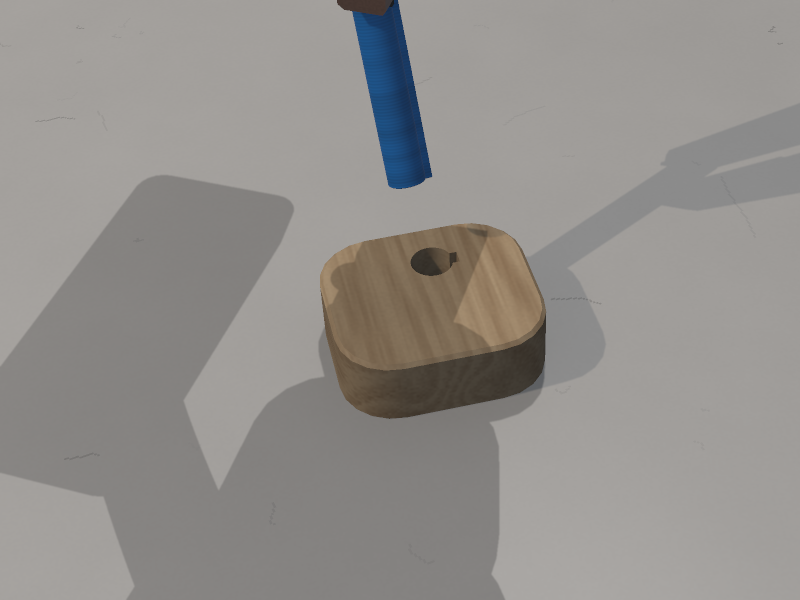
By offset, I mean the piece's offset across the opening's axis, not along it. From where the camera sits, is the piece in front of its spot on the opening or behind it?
behind

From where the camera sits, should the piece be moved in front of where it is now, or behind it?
in front

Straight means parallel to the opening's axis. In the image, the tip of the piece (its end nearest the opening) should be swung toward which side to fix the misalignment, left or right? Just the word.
left

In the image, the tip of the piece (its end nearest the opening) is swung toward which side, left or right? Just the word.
right

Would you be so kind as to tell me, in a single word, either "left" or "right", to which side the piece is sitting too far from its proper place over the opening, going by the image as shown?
left

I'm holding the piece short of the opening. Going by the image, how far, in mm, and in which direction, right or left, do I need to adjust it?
3.9 mm, right

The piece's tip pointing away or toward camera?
toward

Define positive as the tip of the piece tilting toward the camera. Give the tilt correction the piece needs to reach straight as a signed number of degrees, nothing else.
-20

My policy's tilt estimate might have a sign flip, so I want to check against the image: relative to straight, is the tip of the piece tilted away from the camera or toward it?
The tip is tilted toward the camera.
